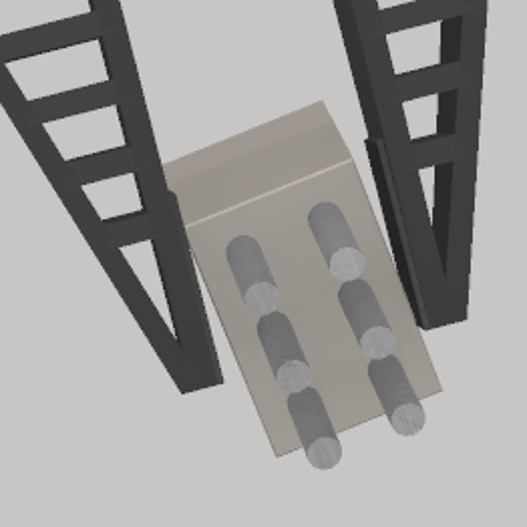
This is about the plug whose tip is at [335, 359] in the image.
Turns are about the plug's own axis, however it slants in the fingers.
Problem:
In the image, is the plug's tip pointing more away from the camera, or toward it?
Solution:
toward
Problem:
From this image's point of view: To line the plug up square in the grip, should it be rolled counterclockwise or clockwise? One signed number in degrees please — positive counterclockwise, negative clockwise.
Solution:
-8.0
